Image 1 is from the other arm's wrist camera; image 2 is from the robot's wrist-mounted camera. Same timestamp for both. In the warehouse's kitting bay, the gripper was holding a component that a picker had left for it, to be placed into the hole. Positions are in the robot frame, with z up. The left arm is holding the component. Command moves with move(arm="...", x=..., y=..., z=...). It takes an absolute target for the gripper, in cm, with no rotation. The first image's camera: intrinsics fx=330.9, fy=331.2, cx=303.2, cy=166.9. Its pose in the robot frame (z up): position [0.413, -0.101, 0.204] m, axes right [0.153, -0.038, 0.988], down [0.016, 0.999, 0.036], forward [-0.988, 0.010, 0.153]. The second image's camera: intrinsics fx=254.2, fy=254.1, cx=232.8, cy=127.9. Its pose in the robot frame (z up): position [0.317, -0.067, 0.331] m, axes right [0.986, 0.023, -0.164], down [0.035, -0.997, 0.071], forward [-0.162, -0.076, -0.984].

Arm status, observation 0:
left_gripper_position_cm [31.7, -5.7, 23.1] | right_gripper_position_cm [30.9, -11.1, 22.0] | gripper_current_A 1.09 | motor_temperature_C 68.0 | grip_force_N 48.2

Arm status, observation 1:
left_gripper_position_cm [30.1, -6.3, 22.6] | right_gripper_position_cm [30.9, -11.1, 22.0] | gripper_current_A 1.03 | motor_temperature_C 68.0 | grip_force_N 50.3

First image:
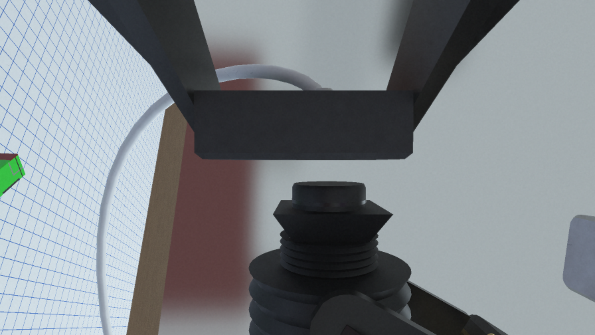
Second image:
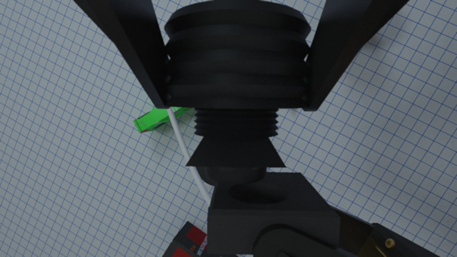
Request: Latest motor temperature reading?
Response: 68.0 C

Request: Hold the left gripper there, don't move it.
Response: move(arm="left", x=30.1, y=-6.3, z=22.6)
